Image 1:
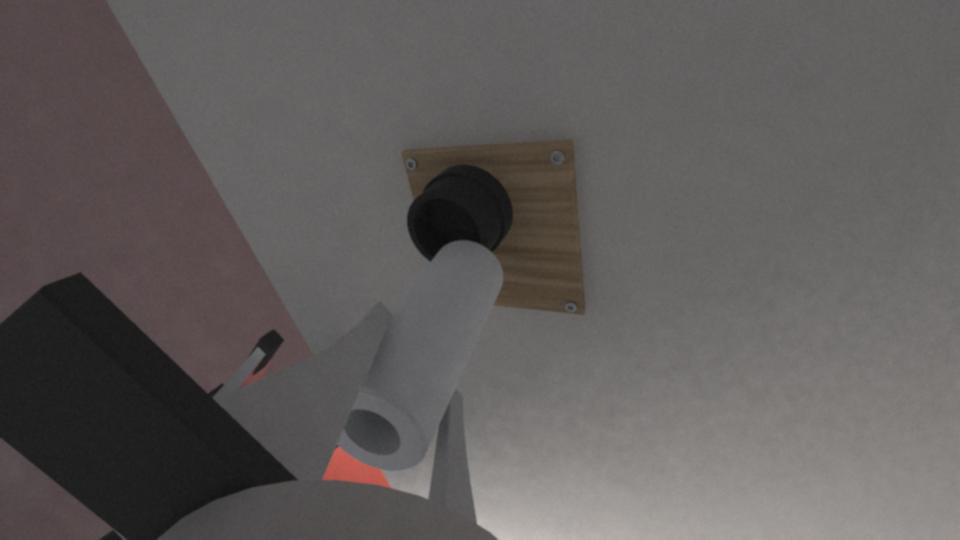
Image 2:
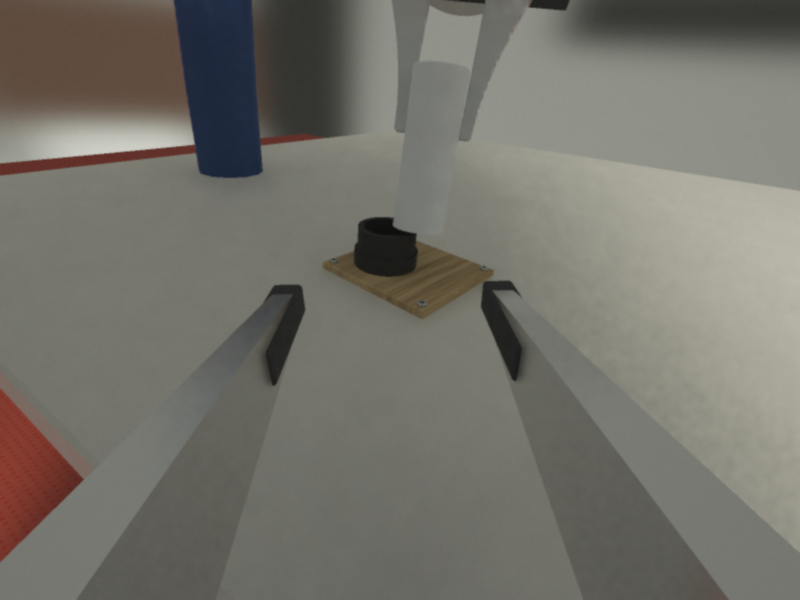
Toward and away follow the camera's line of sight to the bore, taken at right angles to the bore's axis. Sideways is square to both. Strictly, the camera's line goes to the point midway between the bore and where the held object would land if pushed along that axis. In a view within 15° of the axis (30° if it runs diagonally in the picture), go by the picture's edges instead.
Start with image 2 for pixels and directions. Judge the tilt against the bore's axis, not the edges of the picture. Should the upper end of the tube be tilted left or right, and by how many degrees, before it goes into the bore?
Left, 3 degrees
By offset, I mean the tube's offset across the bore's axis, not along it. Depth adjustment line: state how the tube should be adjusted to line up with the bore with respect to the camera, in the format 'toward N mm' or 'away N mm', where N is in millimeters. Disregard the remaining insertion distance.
away 5.0 mm
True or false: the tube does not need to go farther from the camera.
False
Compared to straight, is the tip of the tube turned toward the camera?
Yes
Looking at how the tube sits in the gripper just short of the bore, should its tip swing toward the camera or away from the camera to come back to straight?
Its tip should swing 8° away from the camera.
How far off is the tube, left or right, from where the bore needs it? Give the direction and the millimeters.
19.4 mm right
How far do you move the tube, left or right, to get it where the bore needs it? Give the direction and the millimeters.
19.4 mm left
